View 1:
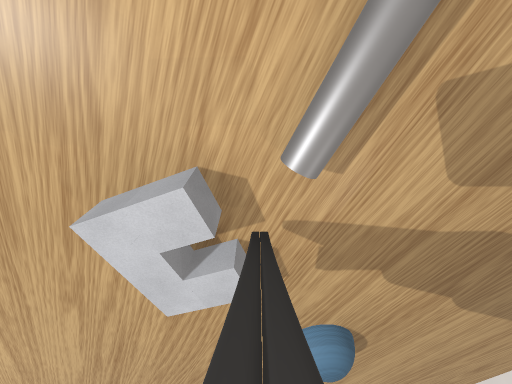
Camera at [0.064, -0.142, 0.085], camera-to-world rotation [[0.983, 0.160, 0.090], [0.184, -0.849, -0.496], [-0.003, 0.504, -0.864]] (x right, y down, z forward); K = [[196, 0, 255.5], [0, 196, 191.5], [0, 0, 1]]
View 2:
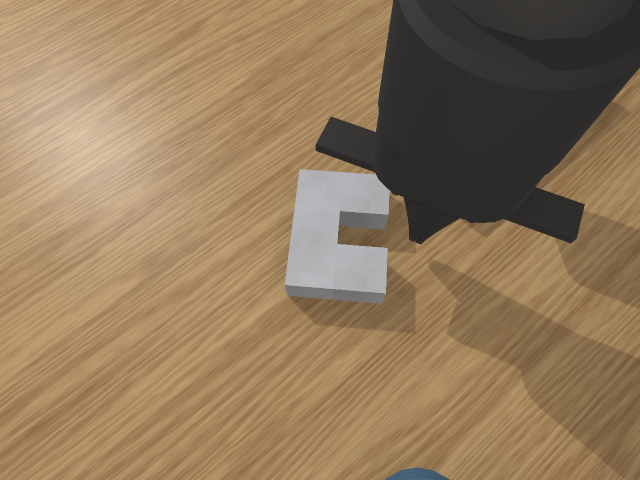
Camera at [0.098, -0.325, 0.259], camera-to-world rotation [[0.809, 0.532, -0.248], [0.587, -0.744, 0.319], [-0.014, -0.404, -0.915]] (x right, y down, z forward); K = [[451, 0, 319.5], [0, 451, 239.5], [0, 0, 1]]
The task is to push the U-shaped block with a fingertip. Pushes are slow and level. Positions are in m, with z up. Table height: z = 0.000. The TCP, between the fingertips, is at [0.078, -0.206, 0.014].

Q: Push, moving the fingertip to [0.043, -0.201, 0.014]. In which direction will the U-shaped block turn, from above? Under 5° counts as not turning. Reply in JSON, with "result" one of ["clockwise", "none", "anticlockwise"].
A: {"result": "anticlockwise"}
